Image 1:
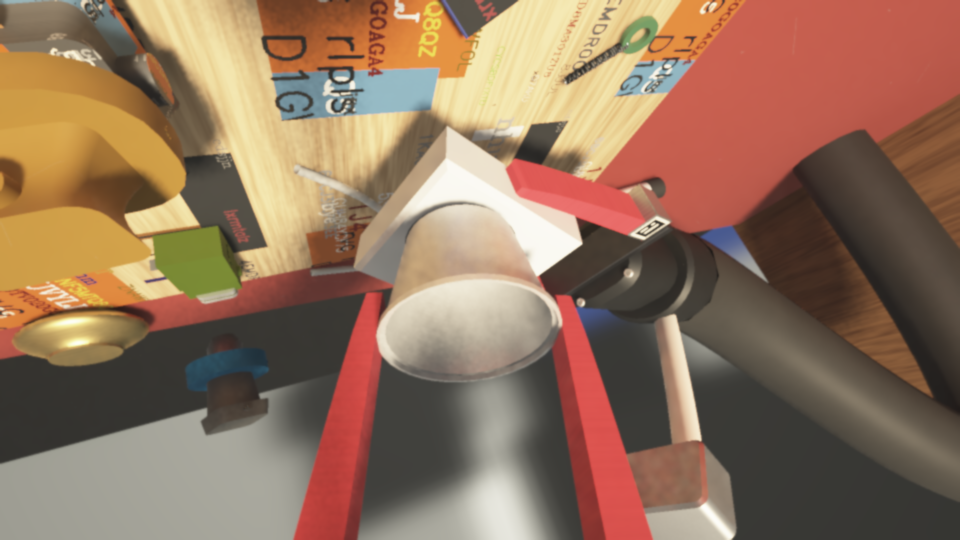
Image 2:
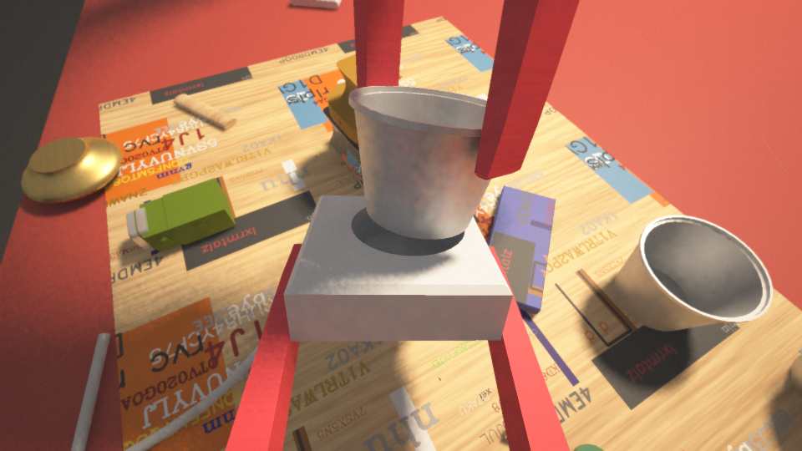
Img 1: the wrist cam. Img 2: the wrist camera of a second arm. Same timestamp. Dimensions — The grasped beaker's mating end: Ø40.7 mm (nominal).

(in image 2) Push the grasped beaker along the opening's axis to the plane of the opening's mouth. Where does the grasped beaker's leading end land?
(417, 220)
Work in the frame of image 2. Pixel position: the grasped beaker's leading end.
(418, 210)
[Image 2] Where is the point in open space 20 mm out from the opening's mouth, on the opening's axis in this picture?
(411, 175)
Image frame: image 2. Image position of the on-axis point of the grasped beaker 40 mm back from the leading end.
(436, 104)
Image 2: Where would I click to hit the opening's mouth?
(408, 224)
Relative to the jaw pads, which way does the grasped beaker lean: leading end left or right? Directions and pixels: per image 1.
Left
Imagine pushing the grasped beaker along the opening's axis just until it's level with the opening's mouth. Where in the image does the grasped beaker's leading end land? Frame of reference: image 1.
(460, 238)
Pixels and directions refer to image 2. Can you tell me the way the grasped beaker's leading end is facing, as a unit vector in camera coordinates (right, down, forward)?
[-0.12, 0.85, 0.52]
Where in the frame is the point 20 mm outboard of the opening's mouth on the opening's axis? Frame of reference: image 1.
(461, 288)
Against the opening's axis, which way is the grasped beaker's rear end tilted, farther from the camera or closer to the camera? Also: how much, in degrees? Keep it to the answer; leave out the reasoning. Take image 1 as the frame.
Closer, 2 degrees
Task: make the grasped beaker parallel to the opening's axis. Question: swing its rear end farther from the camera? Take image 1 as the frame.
Yes
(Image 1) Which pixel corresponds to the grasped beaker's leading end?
(460, 247)
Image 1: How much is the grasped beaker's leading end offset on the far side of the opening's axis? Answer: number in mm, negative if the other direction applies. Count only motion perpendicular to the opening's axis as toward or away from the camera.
-5.1
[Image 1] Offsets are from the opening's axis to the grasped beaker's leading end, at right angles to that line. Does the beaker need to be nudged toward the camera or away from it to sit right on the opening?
Away from it
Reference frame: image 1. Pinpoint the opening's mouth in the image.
(461, 247)
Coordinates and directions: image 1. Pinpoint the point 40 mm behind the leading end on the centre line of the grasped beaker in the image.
(470, 338)
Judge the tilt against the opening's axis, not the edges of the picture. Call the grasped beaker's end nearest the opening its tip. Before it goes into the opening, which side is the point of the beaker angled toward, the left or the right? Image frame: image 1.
It's angled toward the left.
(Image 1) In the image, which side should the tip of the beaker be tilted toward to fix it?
Right
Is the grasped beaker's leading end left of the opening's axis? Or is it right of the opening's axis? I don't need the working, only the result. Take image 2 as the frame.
Right
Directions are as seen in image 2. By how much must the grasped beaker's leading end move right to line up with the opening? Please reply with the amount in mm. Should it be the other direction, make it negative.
-3.5
